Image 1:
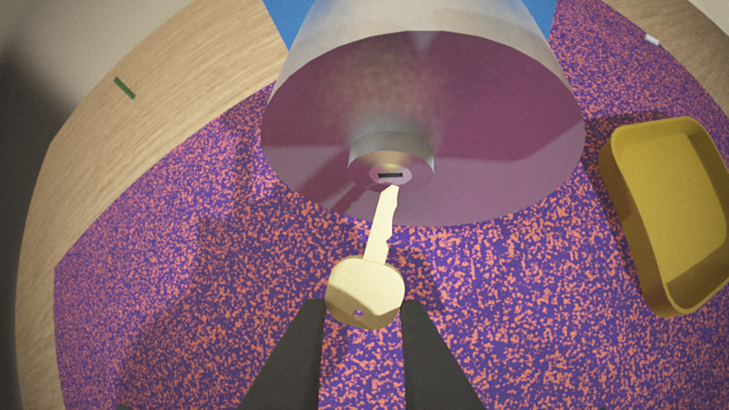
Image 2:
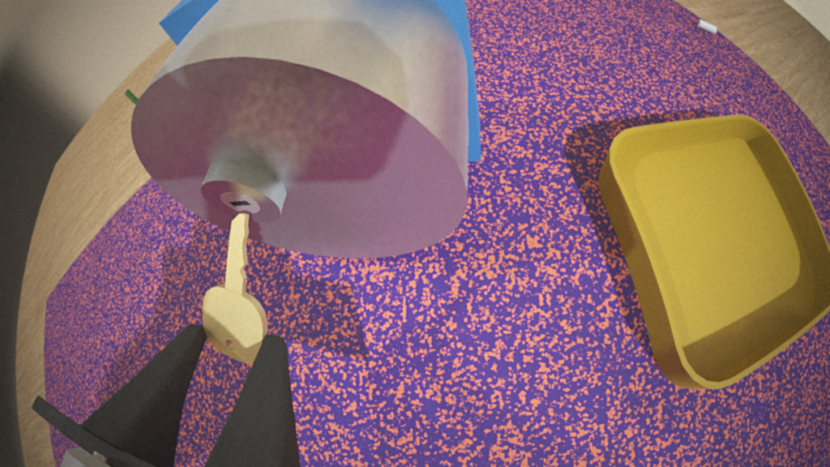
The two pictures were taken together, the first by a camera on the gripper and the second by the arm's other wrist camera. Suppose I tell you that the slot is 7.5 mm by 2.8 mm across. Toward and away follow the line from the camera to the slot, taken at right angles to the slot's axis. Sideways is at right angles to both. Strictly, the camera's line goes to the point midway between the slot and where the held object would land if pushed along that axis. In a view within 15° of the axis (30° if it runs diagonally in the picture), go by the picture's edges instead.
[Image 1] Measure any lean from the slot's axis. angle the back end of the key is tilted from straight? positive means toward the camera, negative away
-31.3°
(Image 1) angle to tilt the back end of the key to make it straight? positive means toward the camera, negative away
+31.3°
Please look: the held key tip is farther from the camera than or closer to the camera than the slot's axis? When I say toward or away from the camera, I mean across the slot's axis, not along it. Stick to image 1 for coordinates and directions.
farther
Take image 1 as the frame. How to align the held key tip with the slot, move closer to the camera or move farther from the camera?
closer
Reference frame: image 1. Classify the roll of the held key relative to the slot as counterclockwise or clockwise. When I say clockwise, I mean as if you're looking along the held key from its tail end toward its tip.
clockwise
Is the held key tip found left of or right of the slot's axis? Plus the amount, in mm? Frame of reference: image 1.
2 mm right
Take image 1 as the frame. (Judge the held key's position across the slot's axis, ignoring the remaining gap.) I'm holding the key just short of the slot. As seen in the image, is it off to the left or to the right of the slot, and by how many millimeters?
To the right, 2 mm
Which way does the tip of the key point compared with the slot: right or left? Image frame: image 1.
Right
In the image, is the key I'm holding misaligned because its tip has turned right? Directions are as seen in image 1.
Yes
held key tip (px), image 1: (395, 185)
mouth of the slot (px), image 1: (390, 175)
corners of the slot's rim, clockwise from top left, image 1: (377, 173), (402, 172), (403, 177), (379, 177)
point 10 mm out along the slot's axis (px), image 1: (388, 205)
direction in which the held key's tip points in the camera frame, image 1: [0.26, -0.95, -0.16]
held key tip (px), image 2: (244, 214)
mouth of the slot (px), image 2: (240, 203)
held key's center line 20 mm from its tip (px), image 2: (236, 277)
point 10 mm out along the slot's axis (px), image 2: (230, 234)
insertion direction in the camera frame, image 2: [0.08, -0.92, 0.39]
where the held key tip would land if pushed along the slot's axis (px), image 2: (246, 206)
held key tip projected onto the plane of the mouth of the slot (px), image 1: (395, 178)
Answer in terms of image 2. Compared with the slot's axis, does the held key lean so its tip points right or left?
left
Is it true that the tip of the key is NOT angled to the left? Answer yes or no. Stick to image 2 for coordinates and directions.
no
